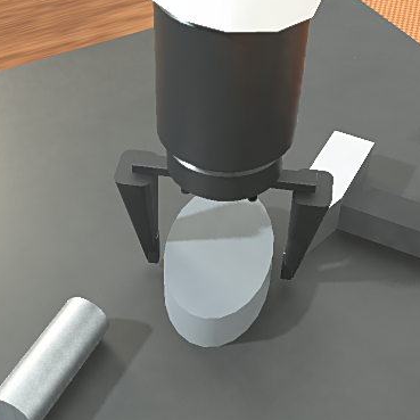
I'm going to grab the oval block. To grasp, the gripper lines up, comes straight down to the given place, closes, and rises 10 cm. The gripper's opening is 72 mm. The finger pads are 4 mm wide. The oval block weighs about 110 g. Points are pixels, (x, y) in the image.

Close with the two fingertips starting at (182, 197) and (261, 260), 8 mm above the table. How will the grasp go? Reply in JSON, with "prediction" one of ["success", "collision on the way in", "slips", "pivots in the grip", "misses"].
{"prediction": "collision on the way in"}
